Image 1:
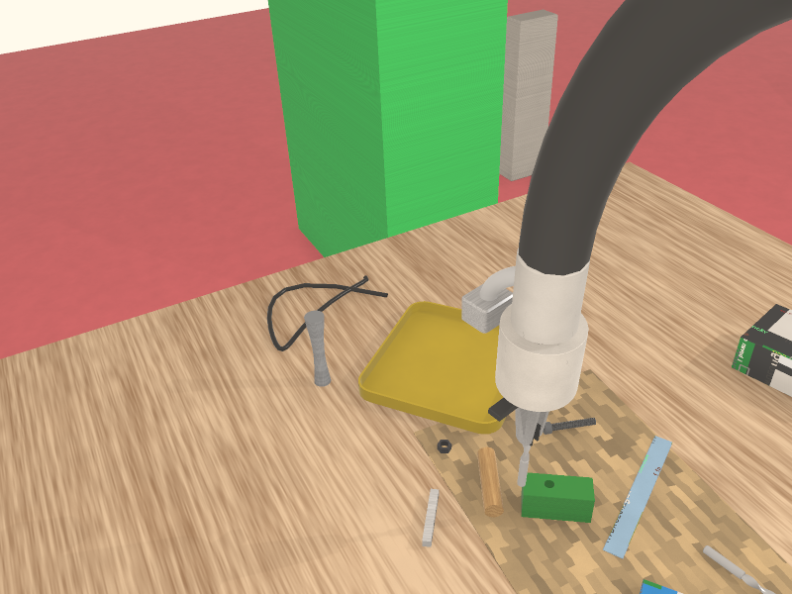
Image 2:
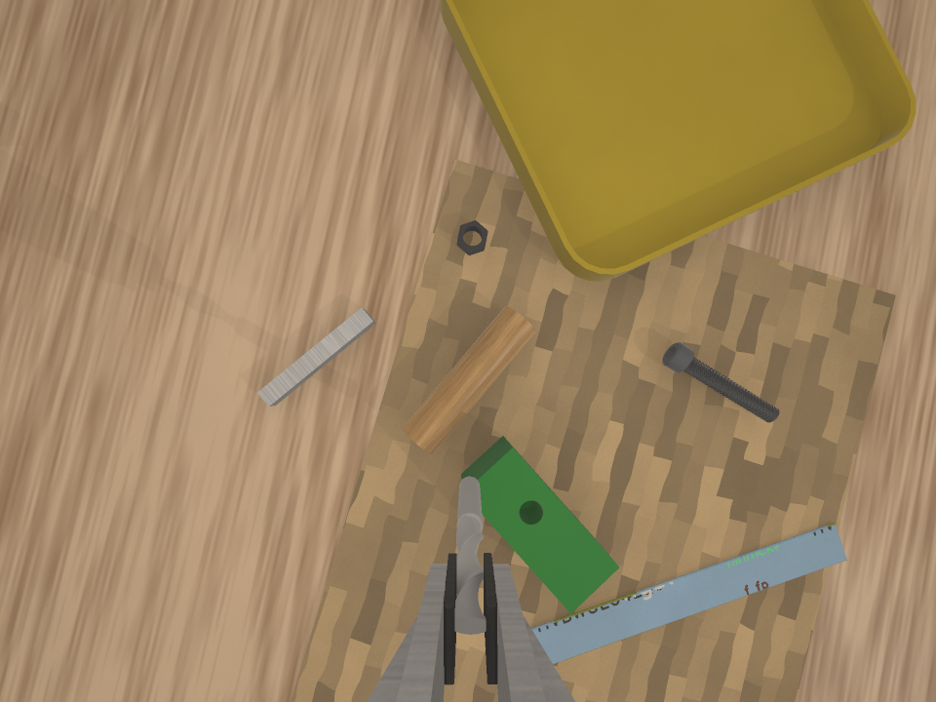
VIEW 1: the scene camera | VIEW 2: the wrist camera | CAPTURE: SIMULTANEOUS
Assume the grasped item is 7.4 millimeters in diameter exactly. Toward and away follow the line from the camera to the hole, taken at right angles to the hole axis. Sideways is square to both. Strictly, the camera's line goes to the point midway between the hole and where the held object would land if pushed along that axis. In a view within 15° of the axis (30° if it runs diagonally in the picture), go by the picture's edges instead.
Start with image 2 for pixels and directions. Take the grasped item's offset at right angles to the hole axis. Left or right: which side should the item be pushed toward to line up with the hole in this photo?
right
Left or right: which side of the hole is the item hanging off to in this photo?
left
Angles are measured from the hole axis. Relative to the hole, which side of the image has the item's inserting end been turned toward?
Right
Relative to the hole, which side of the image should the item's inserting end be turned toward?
Left
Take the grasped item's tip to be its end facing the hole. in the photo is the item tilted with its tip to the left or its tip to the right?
right
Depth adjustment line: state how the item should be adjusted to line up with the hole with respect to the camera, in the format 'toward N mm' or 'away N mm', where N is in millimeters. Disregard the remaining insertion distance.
away 20.6 mm
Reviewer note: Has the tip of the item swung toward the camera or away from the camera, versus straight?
The tip has swung 2° toward the camera.
